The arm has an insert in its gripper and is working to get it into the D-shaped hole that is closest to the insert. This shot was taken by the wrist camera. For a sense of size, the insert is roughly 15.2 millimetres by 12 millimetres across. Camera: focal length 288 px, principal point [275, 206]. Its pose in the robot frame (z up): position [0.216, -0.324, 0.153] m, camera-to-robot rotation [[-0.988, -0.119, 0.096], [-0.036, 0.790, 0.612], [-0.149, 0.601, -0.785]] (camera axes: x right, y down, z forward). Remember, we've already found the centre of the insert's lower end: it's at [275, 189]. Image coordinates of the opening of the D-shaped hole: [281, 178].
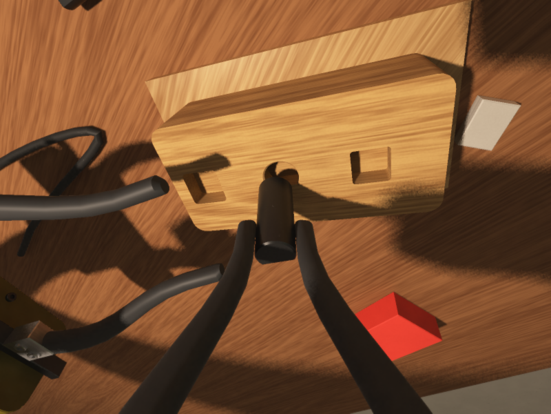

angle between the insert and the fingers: 11°
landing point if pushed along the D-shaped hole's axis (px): [275, 187]
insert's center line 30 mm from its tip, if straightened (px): [263, 233]
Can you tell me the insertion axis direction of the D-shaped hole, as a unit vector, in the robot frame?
[0.00, 0.00, -1.00]
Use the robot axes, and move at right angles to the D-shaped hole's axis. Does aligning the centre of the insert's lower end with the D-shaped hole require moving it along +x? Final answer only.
no
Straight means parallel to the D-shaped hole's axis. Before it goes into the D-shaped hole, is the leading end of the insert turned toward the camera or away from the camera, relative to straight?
toward
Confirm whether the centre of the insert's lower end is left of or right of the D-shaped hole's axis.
left
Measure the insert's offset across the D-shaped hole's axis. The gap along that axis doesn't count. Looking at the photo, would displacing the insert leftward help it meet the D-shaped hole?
No
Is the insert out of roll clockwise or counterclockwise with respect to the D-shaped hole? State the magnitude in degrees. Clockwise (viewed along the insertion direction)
0°
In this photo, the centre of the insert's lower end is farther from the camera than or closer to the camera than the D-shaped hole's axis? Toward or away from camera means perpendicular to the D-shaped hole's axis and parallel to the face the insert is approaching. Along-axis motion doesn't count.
farther
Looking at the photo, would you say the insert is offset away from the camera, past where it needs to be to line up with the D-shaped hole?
Yes
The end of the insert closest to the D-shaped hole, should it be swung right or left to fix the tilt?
It should be swung right.
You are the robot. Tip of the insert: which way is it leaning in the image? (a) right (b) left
b
